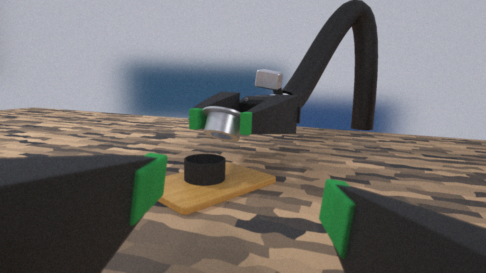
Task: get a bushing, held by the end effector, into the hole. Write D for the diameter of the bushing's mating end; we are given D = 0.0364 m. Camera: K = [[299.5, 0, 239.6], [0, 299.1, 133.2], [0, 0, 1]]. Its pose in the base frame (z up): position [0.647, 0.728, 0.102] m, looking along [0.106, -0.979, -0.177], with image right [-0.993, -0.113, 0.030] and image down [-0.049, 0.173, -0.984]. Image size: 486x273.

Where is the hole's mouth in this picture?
[205, 158]
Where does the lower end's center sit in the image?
[221, 136]
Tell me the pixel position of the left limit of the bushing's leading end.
[203, 131]
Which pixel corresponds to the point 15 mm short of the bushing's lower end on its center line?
[224, 121]
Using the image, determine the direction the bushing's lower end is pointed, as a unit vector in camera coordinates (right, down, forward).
[-0.21, 0.95, -0.25]
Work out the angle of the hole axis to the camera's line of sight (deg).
75
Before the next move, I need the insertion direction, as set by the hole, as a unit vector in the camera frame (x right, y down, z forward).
[-0.03, 0.98, 0.18]
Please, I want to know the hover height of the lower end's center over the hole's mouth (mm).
20
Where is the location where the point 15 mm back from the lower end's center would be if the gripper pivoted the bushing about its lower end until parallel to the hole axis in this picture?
[221, 121]
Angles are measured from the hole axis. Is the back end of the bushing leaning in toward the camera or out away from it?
away
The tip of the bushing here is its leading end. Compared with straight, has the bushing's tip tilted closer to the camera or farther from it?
Closer to the camera.
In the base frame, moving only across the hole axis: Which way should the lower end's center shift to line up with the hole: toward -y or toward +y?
+y
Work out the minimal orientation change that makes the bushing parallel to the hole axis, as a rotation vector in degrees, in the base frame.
[-26, 8, 0]
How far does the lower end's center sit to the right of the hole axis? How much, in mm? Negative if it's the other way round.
16
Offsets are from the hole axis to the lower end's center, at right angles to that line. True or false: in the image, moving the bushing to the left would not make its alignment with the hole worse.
True
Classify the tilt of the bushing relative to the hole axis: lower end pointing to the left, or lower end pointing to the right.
left
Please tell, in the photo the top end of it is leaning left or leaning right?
right
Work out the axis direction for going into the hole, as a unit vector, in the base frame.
[0.00, 0.00, -1.00]
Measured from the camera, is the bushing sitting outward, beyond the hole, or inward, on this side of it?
Outward
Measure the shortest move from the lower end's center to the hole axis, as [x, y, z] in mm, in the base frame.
[13.1, 15.0, 0.0]
